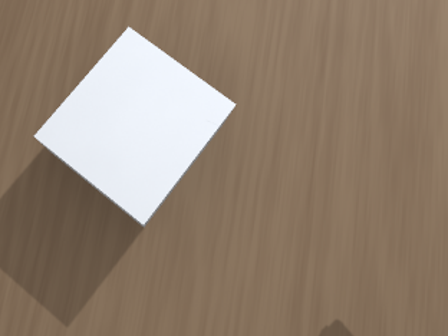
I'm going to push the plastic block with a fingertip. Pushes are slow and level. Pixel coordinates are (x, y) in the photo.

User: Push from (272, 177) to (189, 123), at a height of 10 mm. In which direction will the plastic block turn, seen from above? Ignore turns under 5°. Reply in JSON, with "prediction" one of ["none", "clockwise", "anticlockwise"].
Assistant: {"prediction": "anticlockwise"}

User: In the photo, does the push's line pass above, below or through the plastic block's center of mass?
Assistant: Above it

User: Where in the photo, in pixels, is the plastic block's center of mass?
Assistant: (136, 130)
